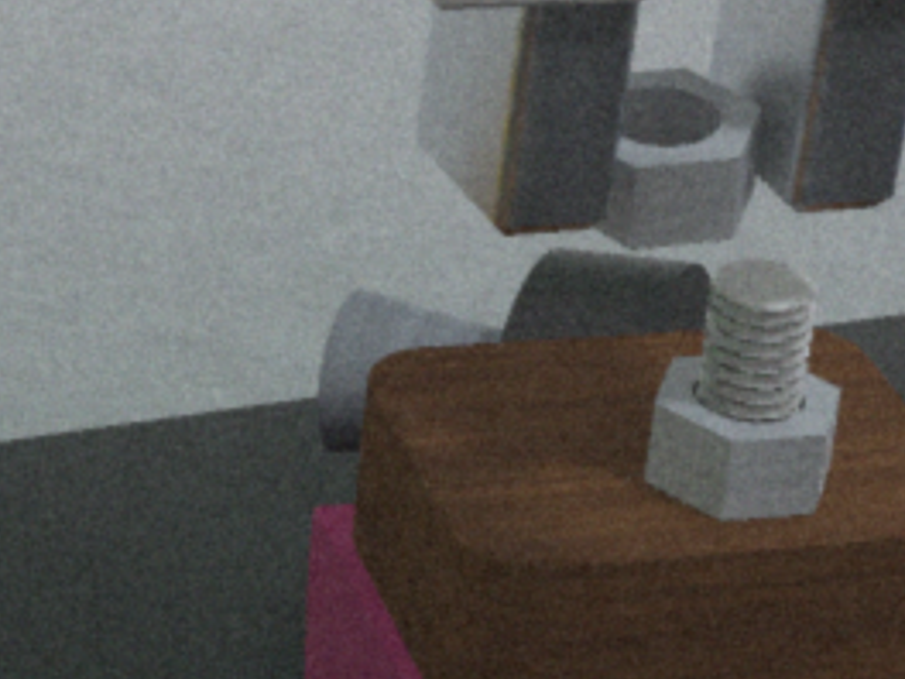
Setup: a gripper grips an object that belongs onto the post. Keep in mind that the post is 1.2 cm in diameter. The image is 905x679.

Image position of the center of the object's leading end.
(655, 199)
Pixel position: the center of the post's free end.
(765, 281)
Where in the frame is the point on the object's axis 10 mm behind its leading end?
(661, 118)
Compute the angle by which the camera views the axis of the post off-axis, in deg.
64.1
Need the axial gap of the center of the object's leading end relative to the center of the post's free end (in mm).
11.0
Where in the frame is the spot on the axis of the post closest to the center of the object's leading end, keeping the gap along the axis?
(778, 190)
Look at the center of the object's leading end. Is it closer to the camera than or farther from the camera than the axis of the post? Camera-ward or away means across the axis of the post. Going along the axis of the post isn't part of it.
Closer
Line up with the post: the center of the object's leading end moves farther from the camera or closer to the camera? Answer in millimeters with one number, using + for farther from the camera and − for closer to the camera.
6.4
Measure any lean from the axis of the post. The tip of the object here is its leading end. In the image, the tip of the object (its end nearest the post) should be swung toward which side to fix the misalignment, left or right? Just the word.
left
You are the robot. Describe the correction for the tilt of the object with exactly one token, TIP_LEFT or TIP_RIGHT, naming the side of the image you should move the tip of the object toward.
TIP_LEFT
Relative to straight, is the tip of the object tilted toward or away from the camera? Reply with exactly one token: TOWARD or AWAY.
AWAY
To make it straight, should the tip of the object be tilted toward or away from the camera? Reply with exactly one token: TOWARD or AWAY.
TOWARD
